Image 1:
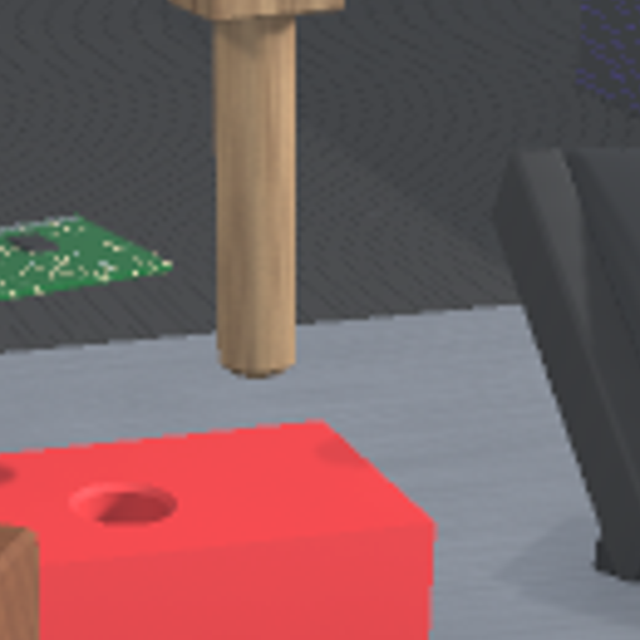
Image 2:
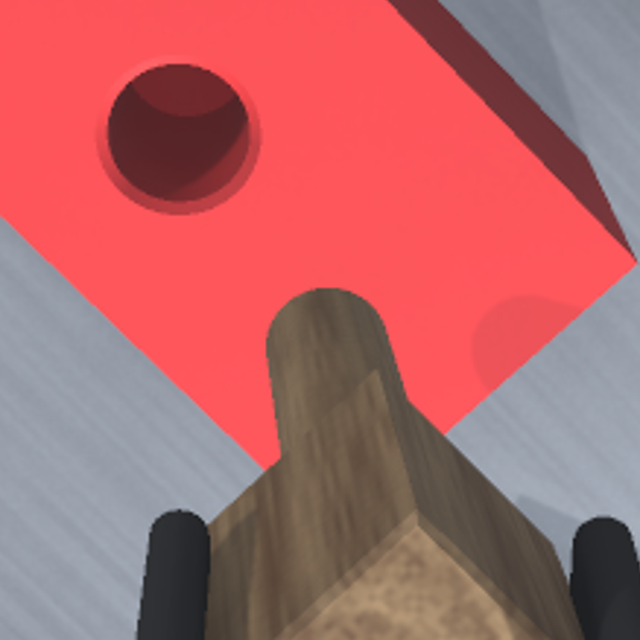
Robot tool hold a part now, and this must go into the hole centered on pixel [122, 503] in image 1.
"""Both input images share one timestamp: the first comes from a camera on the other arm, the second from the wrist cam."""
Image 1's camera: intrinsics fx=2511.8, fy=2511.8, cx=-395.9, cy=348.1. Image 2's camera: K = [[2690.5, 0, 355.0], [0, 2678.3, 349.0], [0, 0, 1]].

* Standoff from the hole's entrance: 16.1 mm
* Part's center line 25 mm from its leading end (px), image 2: [348, 439]

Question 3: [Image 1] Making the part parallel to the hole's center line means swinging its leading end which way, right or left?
Left

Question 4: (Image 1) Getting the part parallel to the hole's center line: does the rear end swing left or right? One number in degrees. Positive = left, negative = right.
-2
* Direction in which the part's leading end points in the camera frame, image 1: [0.08, 0.96, 0.28]

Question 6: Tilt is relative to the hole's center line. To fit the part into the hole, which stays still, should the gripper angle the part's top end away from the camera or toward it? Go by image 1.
Angle the top end 3 degrees toward the camera.

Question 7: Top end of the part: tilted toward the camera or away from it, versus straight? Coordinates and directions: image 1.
Away
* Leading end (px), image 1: [257, 370]
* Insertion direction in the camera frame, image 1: [0.06, 0.94, 0.34]
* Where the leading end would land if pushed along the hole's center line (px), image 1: [253, 489]
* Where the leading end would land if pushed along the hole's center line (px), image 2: [320, 280]
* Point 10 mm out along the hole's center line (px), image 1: [123, 429]
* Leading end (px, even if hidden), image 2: [326, 342]

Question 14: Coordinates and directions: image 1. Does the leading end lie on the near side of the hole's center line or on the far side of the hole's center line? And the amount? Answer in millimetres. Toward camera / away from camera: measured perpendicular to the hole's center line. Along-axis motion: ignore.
5.6 mm to the far side
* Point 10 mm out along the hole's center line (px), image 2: [175, 167]
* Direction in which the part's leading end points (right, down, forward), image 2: [-0.07, -0.27, 0.96]
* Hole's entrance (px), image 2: [178, 135]

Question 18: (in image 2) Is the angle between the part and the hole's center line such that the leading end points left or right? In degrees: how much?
2° left

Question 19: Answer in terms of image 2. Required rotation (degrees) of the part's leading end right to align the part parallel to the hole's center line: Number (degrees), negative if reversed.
2
